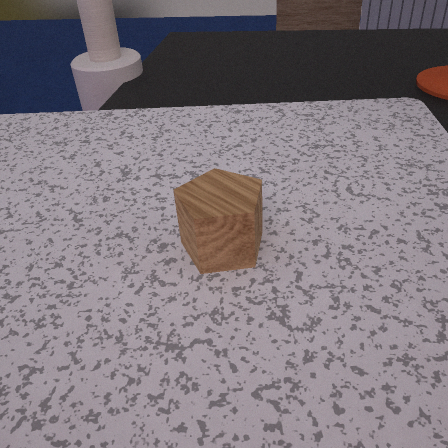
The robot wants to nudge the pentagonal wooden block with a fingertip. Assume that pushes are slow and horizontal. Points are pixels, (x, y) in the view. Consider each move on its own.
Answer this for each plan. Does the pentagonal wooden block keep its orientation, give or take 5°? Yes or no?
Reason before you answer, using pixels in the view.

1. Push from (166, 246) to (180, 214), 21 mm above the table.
Center of mass: (221, 220)
Looking along the push, its line passes 29 mm left of the center of mass.
Pushing on the left turns it clockwise.
Answer: No

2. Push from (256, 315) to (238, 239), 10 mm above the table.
Center of mass: (221, 220)
Looking along the push, its line passes 10 mm right of the center of mass.
Pushing on the right turns it counterclockwise.
Answer: No

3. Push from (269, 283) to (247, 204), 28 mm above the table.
Center of mass: (221, 220)
Looking along the push, its line passes 18 mm right of the center of mass.
Pushing on the right turns it counterclockwise.
Answer: No

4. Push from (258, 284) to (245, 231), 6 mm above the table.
Center of mass: (221, 220)
Looking along the push, its line passes 16 mm right of the center of mass.
Pushing on the right turns it counterclockwise.
Answer: No

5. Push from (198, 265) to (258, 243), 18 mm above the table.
Center of mass: (221, 220)
Looking along the push, its line passes 28 mm right of the center of mass.
Pushing on the right turns it counterclockwise.
Answer: No

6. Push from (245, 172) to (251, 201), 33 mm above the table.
Center of mass: (221, 220)
Looking along the push, its line passes 20 mm left of the center of mass.
Pushing on the left turns it clockwise.
Answer: No

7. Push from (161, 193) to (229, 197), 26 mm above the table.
Center of mass: (221, 220)
Looking along the push, its line passes 20 mm left of the center of mass.
Pushing on the left turns it clockwise.
Answer: No
